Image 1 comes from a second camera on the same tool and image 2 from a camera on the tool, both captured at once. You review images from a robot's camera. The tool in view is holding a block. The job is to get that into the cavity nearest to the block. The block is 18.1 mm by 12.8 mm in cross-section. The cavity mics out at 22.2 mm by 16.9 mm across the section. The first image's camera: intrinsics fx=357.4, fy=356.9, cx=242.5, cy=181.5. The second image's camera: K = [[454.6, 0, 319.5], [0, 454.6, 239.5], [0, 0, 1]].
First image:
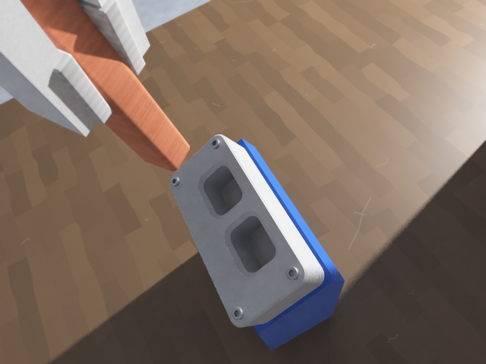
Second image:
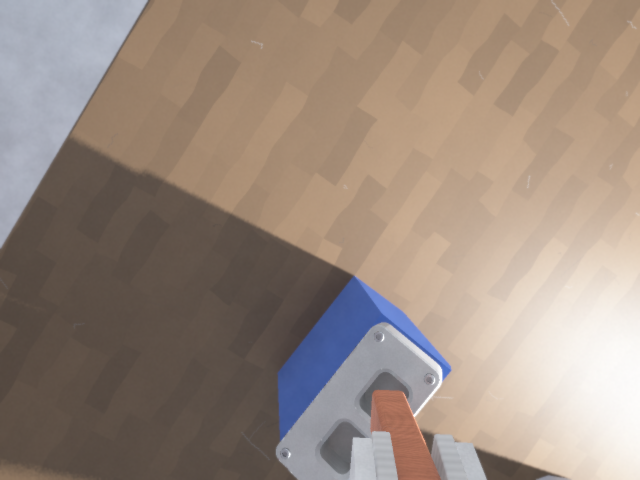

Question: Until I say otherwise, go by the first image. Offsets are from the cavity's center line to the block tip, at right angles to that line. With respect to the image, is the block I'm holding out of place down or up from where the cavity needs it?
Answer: up
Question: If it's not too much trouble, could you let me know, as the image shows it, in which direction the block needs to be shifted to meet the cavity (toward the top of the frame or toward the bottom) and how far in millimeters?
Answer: Toward the bottom of the frame, 5.6 mm
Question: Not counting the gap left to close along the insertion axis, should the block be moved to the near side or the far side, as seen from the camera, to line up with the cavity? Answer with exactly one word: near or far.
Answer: near
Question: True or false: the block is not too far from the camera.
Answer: False
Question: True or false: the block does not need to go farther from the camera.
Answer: True
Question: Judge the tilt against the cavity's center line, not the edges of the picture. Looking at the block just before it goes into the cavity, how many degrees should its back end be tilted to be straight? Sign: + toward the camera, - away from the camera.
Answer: -9°
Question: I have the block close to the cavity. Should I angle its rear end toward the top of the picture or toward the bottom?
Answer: Bottom
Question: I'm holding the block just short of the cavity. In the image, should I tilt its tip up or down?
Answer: Up
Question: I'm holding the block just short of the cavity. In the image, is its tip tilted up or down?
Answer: Down
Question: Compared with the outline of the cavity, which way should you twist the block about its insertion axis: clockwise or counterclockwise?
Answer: Twist it clockwise.
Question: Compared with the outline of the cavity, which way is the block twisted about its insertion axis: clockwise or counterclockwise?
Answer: It's twisted counterclockwise.
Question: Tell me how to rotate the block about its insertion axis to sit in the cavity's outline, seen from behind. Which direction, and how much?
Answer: Clockwise, 35 degrees
